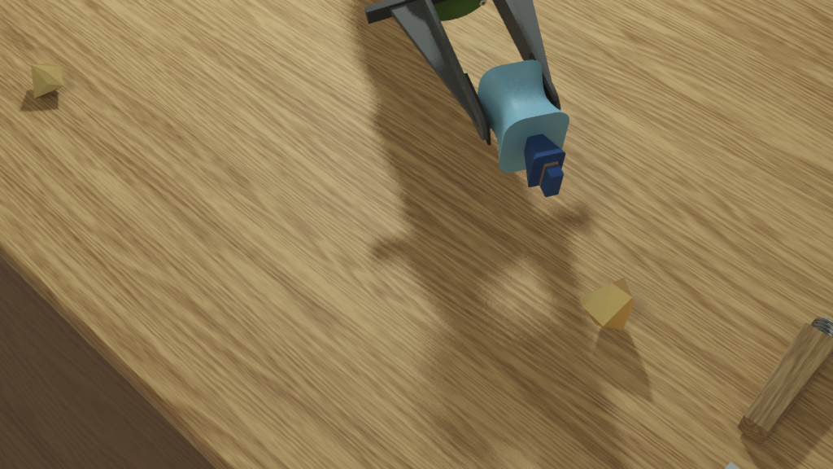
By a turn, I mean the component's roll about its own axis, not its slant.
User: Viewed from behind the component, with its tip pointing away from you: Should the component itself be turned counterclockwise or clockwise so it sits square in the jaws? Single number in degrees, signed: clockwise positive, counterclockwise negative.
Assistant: 9

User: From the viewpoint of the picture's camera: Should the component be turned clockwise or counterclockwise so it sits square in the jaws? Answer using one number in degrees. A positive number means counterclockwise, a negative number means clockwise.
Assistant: 9

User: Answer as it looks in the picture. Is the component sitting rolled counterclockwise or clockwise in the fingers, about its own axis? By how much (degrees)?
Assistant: clockwise, 9°
